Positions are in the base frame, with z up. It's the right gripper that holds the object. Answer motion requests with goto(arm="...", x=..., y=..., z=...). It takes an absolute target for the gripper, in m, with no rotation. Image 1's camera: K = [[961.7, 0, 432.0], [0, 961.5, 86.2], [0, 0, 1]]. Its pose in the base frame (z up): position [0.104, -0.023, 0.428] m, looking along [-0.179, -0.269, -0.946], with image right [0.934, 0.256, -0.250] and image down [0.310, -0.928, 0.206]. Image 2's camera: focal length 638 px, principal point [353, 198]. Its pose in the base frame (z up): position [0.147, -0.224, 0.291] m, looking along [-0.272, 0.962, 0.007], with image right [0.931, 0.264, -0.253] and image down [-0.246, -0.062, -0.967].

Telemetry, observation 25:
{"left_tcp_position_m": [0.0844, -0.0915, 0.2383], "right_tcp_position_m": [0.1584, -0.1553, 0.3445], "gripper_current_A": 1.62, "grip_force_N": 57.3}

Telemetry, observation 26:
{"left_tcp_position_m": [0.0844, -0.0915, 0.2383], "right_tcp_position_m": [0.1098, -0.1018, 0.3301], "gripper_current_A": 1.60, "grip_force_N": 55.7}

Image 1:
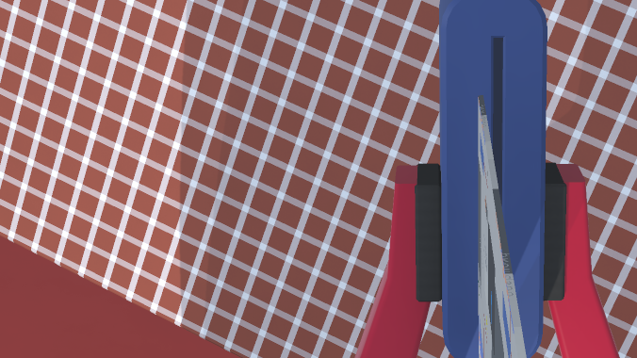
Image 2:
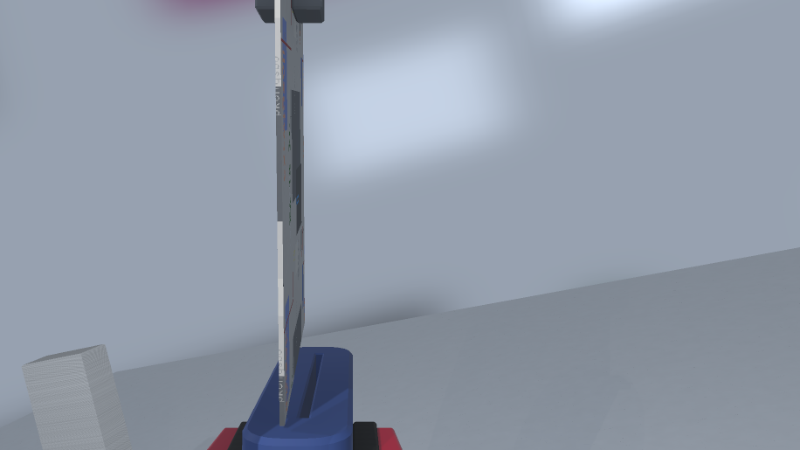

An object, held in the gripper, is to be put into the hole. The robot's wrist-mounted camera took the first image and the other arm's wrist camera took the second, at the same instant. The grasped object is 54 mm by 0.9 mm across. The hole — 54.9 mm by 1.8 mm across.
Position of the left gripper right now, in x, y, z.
[0.0844, -0.0915, 0.2383]
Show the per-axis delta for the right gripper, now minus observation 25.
[-0.0486, 0.0535, -0.0144]
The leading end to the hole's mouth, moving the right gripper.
goto(arm="right", x=0.1097, y=-0.0936, z=0.3242)
